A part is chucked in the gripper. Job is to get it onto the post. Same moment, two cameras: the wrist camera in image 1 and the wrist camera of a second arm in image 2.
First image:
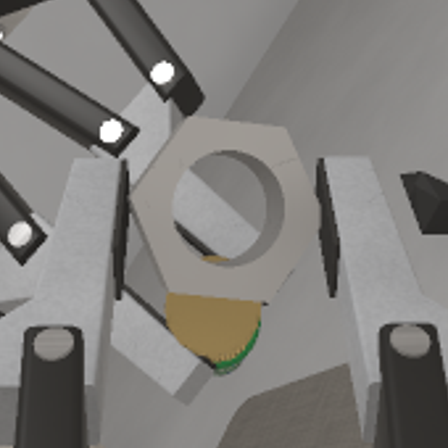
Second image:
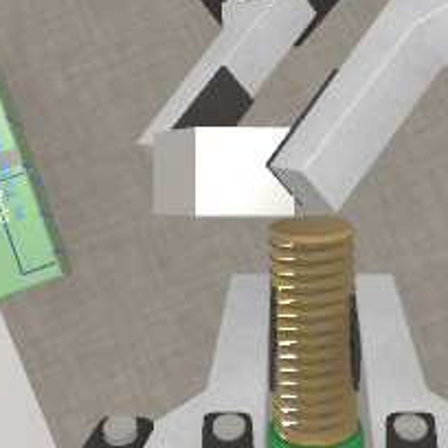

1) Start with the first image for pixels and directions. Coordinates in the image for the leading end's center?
(215, 207)

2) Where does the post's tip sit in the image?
(213, 304)

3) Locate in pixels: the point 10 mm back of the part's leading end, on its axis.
(225, 207)

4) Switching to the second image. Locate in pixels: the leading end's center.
(243, 215)

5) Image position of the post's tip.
(311, 225)

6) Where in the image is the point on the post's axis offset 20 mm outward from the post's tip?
(309, 114)

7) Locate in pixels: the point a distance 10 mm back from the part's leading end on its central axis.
(243, 155)

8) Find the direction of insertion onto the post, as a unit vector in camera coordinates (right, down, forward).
[0.02, 0.98, 0.18]

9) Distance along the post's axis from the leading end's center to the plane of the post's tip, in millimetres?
4.5 mm

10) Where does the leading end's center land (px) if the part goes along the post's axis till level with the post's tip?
(244, 241)

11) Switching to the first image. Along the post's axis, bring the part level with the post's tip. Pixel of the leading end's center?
(215, 212)

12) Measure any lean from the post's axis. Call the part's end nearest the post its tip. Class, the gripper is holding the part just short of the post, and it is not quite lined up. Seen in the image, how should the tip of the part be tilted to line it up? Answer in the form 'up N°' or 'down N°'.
down 10°

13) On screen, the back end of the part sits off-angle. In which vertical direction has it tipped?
Down

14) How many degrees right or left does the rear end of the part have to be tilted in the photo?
9° left.

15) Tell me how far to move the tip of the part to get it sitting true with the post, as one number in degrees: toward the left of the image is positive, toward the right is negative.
-9°

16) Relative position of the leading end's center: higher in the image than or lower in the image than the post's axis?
higher

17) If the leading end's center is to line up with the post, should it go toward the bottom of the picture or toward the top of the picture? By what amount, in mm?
down, 14.6 mm
